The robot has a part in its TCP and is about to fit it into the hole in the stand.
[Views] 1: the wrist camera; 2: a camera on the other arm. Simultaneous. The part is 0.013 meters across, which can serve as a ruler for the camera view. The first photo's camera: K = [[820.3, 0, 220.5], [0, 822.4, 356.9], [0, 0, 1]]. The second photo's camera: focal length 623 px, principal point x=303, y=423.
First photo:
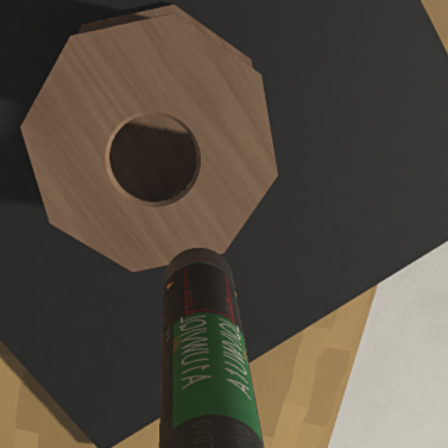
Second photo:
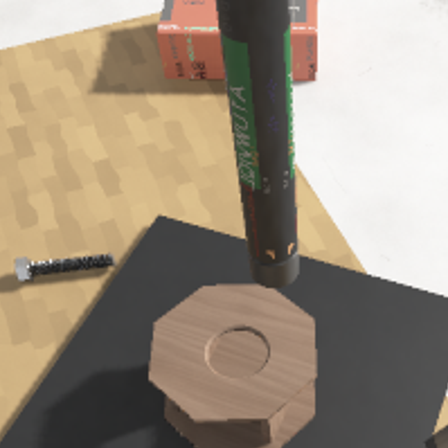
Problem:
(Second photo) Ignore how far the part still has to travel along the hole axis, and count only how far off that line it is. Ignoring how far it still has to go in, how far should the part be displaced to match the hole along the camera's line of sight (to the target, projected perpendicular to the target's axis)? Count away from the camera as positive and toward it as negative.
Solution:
+7 mm

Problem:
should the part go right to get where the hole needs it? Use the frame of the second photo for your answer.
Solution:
no

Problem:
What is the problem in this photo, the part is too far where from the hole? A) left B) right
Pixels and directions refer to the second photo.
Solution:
B

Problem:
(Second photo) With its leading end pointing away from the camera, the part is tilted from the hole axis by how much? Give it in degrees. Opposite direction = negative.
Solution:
-1

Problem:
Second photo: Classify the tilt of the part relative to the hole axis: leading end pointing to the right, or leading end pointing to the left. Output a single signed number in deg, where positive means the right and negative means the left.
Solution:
1

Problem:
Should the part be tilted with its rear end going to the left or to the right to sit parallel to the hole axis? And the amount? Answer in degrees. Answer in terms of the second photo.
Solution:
Right, 1 degree

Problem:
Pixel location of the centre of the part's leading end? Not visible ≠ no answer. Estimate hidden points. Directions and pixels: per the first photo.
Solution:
x=198, y=278

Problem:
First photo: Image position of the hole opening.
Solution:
x=153, y=160

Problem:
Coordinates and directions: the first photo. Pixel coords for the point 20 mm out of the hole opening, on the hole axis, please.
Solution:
x=151, y=183

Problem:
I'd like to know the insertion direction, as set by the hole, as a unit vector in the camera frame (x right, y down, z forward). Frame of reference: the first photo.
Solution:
[-0.05, -0.45, 0.89]

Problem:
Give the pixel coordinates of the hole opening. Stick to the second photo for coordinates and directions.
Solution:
x=237, y=351

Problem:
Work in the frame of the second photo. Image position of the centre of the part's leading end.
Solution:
x=274, y=272

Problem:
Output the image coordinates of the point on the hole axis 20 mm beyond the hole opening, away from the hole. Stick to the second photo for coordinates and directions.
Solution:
x=231, y=313

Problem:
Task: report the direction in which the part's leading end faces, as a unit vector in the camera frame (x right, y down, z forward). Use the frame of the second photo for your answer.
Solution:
[0.02, 0.50, 0.87]

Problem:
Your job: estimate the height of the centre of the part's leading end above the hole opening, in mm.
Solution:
43 mm

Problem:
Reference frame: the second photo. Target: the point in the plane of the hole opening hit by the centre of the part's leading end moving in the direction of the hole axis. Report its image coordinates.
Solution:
x=280, y=363

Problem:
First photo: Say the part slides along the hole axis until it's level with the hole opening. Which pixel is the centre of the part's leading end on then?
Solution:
x=193, y=211

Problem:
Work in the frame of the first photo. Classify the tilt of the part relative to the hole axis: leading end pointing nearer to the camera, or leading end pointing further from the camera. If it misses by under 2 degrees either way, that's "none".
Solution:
none

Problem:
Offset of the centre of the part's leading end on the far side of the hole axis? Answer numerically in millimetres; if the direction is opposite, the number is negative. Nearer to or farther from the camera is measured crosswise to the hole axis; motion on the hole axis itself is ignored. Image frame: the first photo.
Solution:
12
